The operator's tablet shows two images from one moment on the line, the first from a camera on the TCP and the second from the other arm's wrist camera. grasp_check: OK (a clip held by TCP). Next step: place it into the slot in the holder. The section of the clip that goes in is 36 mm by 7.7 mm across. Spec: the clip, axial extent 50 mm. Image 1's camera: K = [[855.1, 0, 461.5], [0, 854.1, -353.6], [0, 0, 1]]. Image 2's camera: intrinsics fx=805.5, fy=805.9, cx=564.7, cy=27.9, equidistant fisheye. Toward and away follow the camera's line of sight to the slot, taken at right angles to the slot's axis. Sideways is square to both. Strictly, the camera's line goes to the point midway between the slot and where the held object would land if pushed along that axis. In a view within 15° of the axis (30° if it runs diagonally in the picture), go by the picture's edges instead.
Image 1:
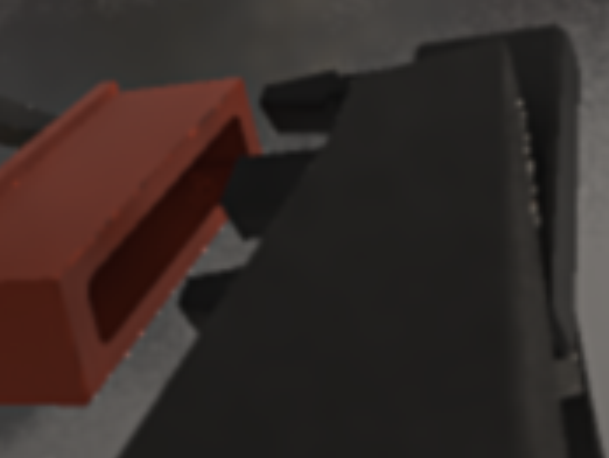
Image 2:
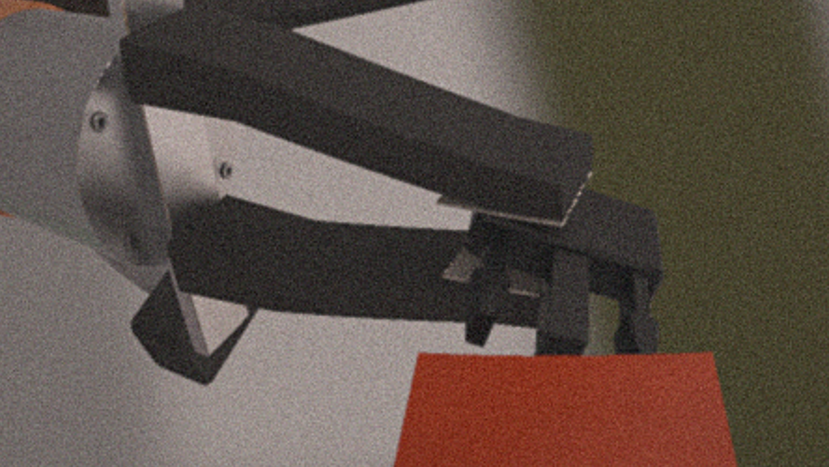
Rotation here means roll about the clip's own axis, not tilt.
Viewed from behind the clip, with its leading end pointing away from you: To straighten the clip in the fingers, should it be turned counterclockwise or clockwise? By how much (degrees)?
21 deg clockwise
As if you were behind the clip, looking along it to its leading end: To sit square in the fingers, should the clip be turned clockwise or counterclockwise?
clockwise
